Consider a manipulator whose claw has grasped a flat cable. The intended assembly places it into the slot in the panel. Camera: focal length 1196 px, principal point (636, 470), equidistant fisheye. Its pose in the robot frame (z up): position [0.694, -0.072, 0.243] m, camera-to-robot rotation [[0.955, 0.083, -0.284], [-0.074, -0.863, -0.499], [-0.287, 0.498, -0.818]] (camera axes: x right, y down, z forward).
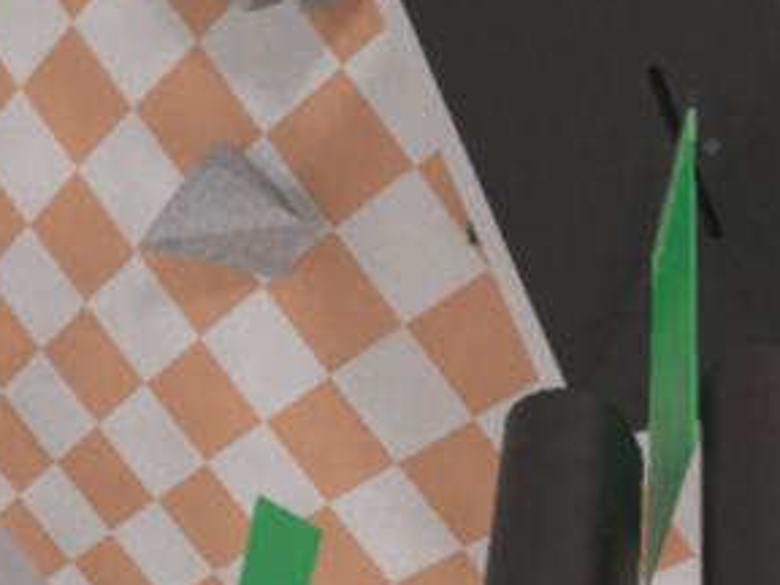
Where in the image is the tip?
(673, 167)
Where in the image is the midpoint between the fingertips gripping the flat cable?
(671, 415)
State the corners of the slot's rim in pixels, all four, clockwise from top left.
(644, 70), (657, 65), (722, 237), (709, 240)
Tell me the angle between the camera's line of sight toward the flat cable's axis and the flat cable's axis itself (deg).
36
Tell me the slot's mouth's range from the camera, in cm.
15.9 cm
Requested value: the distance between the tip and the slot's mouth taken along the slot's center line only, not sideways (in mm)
5.8
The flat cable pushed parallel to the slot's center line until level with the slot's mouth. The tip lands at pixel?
(684, 155)
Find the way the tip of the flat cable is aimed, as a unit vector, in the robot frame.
[-0.22, 0.35, -0.91]
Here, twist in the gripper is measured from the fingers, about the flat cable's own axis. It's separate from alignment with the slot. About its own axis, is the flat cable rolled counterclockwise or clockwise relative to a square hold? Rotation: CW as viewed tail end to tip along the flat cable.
Clockwise
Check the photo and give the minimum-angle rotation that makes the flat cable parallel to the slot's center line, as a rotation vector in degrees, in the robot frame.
[-20, -13, 0]
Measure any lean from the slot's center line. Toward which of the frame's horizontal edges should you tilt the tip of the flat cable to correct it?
Toward the bottom edge
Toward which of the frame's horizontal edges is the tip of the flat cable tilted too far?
Toward the top edge
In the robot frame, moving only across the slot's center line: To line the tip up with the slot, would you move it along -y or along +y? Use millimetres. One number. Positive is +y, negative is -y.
0.1
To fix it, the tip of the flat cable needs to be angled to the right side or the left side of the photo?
It needs to be angled to the right side.
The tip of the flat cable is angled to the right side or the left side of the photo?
It is angled to the left side.
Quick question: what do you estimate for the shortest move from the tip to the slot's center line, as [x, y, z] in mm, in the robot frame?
[0.0, 0.1, 0.0]
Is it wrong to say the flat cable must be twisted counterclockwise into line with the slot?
No
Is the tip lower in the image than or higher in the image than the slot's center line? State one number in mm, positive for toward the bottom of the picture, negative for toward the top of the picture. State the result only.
0.1
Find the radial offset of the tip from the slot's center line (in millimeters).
0.1
